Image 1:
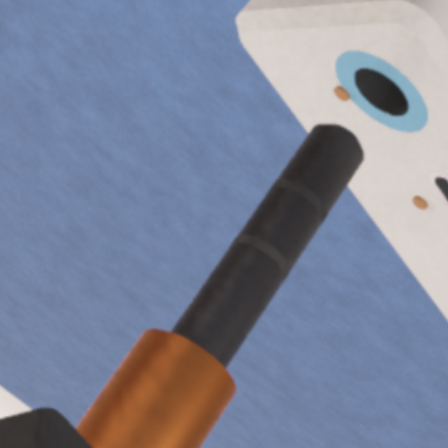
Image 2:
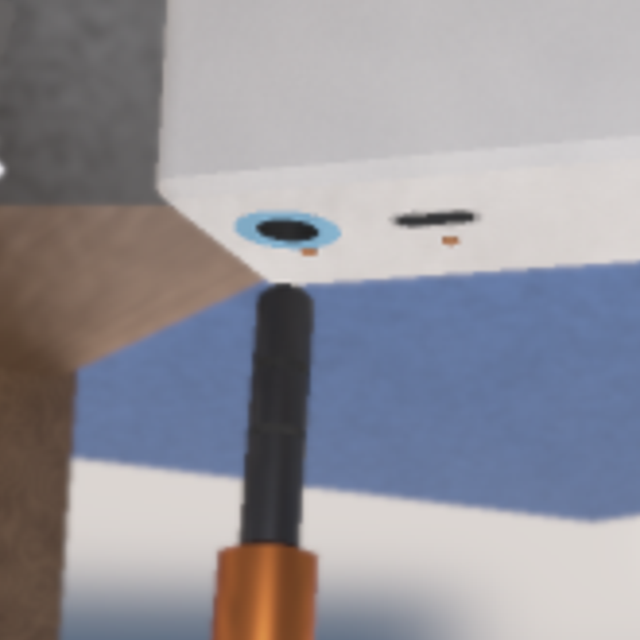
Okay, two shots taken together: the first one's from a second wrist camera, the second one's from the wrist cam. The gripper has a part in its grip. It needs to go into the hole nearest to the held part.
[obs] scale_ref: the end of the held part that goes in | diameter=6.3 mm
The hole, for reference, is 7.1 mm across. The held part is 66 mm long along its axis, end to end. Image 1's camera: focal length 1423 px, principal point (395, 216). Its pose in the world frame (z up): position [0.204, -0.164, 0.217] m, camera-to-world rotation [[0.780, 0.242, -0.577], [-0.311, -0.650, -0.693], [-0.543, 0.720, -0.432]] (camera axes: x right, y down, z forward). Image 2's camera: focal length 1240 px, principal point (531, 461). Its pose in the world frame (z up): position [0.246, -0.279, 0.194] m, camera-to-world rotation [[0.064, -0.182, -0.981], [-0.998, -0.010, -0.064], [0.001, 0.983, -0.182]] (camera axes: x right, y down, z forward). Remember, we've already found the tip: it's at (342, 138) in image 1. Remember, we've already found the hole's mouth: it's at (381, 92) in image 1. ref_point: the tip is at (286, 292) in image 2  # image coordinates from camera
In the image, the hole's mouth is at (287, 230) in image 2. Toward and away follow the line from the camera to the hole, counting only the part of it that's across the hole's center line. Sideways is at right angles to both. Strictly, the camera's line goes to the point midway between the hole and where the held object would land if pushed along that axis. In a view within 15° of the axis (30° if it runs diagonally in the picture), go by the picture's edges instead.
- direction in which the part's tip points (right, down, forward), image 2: [0.01, -0.96, 0.29]
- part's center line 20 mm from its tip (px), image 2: (274, 463)
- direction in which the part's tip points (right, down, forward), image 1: [0.46, -0.73, 0.50]
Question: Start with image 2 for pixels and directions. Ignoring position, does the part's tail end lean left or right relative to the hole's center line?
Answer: left
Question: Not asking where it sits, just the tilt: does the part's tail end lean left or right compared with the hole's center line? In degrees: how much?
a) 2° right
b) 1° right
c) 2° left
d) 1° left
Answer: c
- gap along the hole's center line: 7.1 mm
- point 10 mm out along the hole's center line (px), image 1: (328, 158)
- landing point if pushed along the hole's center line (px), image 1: (379, 92)
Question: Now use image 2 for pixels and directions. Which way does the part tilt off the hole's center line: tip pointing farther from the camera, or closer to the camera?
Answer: farther
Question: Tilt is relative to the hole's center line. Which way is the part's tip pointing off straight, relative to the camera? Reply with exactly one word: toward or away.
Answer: away
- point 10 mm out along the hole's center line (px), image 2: (284, 316)
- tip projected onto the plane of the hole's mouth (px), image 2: (288, 231)
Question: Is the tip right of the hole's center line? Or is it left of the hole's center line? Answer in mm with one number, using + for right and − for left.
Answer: 0.1
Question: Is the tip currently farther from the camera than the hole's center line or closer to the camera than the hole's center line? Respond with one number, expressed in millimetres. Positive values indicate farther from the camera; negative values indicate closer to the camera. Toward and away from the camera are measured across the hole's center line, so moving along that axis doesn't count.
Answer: 0.3
